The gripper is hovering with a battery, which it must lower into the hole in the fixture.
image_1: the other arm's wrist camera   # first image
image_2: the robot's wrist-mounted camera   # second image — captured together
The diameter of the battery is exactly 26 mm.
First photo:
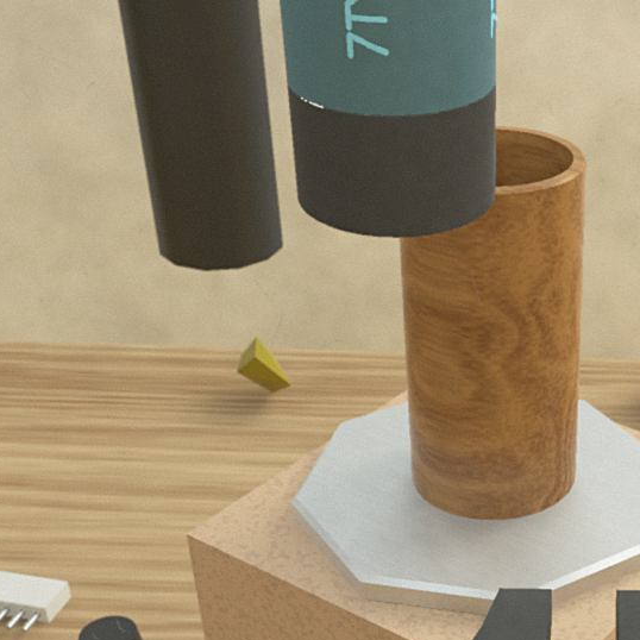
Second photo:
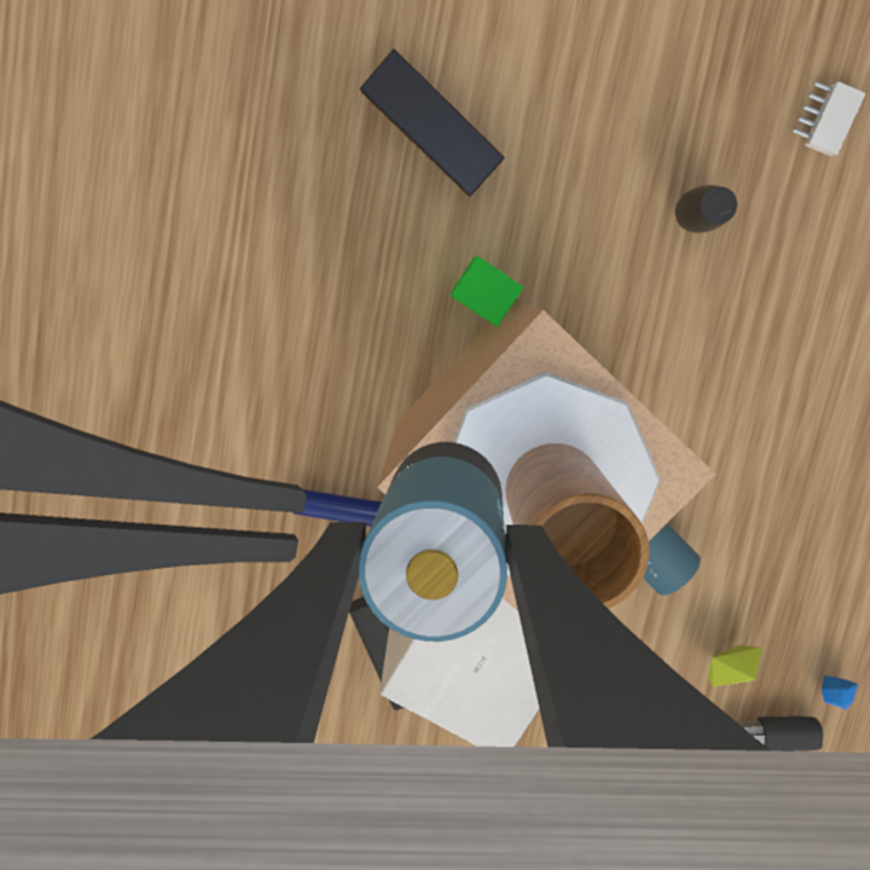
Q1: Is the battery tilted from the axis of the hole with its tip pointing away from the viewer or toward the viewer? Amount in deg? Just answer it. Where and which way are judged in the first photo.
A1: away, 3°
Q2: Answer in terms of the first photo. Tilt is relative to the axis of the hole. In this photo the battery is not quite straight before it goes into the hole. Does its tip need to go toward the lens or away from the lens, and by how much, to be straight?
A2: Toward the lens, 3°
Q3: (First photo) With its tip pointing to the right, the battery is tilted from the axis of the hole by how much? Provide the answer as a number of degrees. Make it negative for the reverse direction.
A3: -1
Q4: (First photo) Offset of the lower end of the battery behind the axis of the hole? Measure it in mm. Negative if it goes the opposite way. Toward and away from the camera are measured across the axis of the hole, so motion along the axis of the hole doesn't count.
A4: -35.7
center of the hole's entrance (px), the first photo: [491, 156]
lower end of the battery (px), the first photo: [397, 195]
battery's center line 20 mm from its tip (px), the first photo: [391, 45]
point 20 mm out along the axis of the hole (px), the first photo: [490, 29]
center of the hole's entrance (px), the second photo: [586, 554]
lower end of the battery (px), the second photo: [446, 496]
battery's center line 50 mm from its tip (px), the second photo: [432, 573]
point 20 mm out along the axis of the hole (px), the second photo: [602, 584]
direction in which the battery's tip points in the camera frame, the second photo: [0.06, -0.20, 0.98]
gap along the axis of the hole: 7.5 mm
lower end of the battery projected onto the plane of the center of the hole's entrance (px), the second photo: [446, 487]
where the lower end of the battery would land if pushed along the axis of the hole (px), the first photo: [400, 247]
